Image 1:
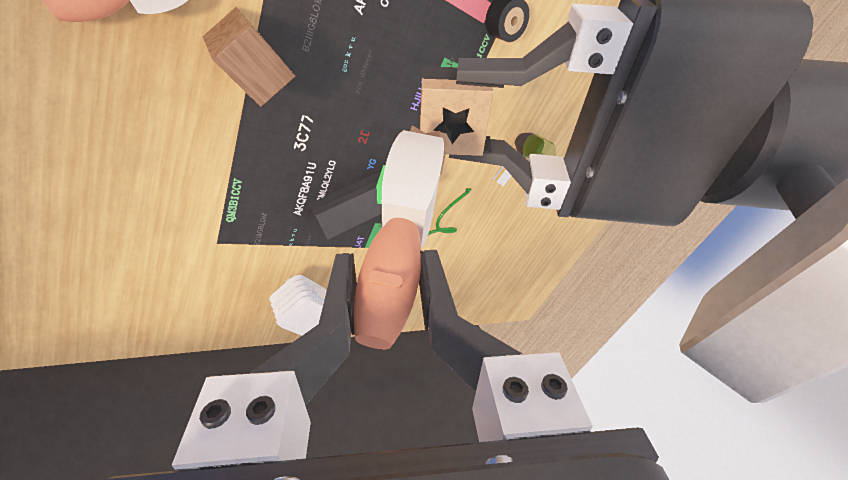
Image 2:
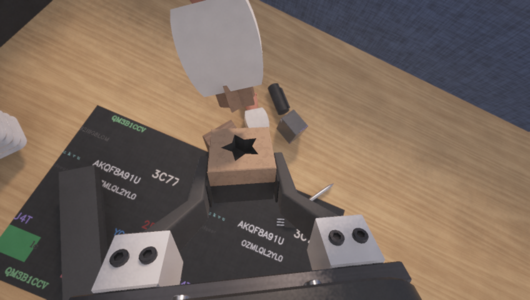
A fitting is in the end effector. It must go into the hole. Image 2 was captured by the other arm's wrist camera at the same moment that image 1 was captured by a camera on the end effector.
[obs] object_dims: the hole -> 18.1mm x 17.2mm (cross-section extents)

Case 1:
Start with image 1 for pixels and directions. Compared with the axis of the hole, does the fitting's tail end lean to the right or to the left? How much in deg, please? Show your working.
Tip at (424, 142)
50 mm back along its center line: (396, 251)
If it were straight, that would be at (425, 231)
The difference has a component of 32.5 px to the left
At about 3.25 px/mm, that's 32.5 / 3.25 = 10.0 mm
Its tail end leans asin(10.0 / 50) = 12° that way, so its tip points to the right
So: Left, 12°

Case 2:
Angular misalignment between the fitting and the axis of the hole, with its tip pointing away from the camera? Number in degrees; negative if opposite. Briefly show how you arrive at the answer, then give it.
Tip at (424, 142)
50 mm back along its center line: (396, 251)
If it were straight, that would be at (425, 231)
The difference has a component of 23.2 px further from the camera
At about 2.32 px/mm, that's 23.2 / 2.32 = 10.0 mm
Its tail end leans asin(10.0 / 50) = 12° that way, so its tip points nearer to the camera
So: -12

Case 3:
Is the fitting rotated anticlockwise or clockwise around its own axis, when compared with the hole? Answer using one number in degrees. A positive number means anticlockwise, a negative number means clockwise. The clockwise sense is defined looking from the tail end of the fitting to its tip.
-4

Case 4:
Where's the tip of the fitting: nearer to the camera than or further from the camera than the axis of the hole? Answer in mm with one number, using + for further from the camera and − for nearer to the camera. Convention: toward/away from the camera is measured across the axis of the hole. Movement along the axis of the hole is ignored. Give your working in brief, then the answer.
Image 1: tip at (424, 142), hole at (454, 124)
Image 2: tip at (239, 103), hole at (241, 146)
Let g be the gap along the axis, d the offset away from image 1's camera, and s the offset to the right in image 1
s ≈ -12.4 mm
In image 1 it looks 4.8 mm out along the axis: 0.47 g + 0.88 d + 0.07 s = 4.8
In image 2 it looks 19.8 mm out along the axis: 0.72 g - 0.09 d - 0.68 s = 19.8
Solving: g = 15.6 mm, d = -1.9 mm
So: -1.9
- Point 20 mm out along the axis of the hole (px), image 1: (457, 150)
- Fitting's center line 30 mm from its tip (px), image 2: (218, 32)
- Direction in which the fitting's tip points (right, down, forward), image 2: [0.21, 0.79, 0.57]
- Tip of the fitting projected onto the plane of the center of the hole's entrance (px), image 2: (240, 129)
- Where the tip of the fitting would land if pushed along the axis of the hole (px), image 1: (424, 123)
